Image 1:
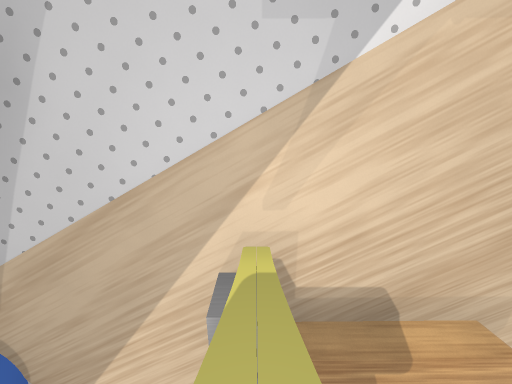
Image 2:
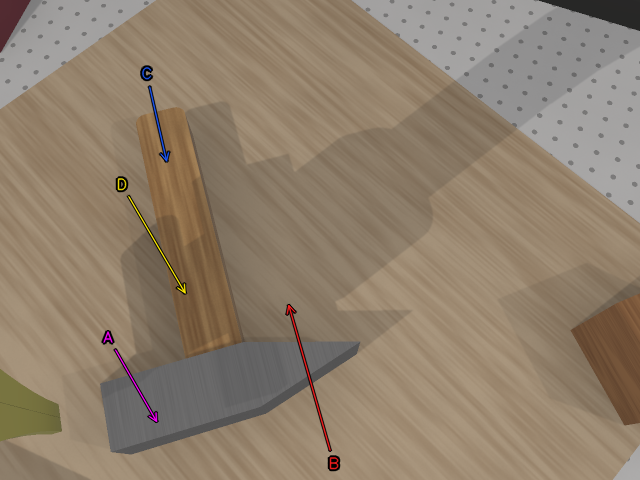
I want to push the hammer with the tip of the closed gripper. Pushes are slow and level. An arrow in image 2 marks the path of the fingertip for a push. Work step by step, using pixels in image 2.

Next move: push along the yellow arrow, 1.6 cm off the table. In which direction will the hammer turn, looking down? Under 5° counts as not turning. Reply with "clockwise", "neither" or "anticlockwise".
Center of mass: [213, 377]
Path: [128, 196] to [184, 292]
Looking along the push, its line passes 0.9 cm left of the center of mass.
Pushing on the left turns it clockwise.
Answer: clockwise
